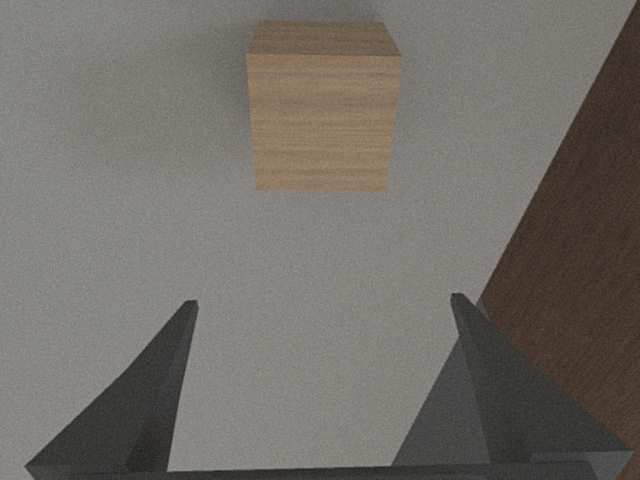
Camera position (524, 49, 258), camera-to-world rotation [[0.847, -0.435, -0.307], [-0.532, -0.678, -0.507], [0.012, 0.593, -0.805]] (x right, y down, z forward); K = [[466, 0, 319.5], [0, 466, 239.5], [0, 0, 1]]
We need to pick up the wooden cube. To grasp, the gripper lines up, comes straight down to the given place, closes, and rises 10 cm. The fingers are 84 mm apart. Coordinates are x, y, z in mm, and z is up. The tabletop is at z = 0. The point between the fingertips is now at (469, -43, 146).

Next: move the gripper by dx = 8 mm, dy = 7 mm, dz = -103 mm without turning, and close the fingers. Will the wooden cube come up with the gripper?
Yes

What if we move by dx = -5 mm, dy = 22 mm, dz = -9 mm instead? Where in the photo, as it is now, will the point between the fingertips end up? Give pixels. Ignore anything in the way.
(273, 245)

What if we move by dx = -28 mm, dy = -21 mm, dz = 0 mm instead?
(291, 364)

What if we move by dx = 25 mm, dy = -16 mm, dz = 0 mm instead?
(413, 299)

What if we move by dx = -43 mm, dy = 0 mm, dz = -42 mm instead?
(237, 272)

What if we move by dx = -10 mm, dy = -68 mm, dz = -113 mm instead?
(366, 246)

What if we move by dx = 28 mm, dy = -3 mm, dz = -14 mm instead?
(397, 245)

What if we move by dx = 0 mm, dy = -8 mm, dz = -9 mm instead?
(335, 295)
